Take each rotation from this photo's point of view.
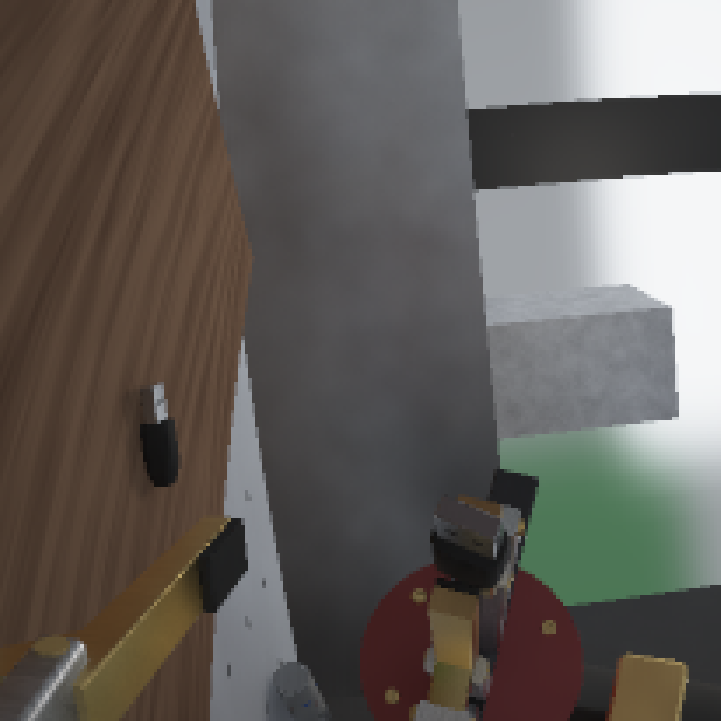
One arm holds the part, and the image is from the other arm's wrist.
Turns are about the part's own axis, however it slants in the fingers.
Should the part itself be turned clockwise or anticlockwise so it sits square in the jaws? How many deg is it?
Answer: Anticlockwise, 10 degrees
